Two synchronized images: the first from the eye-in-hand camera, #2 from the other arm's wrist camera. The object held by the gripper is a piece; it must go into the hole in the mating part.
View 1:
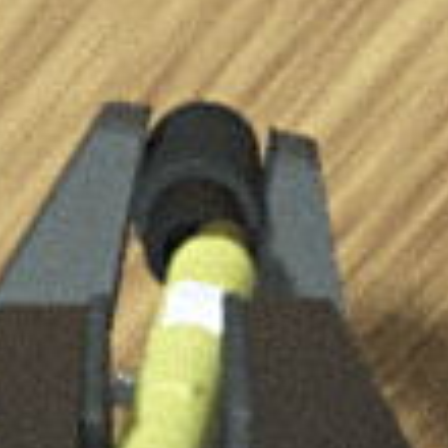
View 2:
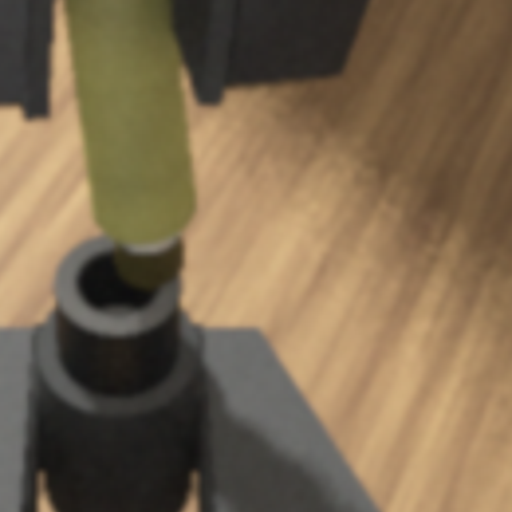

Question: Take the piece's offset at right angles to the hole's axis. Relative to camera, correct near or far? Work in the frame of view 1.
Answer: Far

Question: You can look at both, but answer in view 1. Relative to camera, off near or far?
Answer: Near

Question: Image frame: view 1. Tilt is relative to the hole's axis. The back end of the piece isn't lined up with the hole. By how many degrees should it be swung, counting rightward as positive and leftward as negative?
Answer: +6°

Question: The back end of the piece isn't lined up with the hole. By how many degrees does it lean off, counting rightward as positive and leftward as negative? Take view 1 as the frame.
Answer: -6°

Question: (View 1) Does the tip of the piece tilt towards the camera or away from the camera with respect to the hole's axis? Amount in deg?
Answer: Towards, 1°

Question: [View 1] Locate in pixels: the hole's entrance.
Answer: (193, 252)

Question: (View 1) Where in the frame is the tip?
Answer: (221, 244)

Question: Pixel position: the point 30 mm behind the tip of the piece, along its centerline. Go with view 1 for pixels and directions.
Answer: (171, 412)

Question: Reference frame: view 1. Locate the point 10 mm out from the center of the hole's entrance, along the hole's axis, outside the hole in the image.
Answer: (188, 301)

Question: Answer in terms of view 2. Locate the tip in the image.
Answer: (151, 262)

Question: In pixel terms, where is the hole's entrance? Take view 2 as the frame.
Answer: (118, 281)

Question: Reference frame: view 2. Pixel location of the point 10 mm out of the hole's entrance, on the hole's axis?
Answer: (118, 183)

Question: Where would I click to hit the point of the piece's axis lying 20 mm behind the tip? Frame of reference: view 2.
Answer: (125, 57)

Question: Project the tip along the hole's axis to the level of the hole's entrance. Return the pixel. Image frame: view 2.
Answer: (151, 266)

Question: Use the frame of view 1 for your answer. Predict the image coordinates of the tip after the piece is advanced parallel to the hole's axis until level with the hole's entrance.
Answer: (222, 243)
